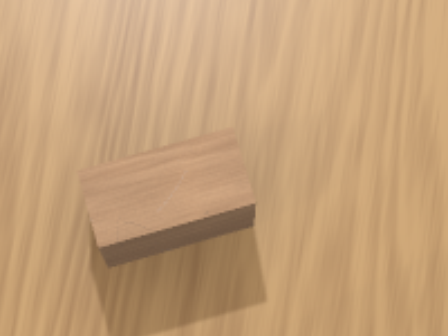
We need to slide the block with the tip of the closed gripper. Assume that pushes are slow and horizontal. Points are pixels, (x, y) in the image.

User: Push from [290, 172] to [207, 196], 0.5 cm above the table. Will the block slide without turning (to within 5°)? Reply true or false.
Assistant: true
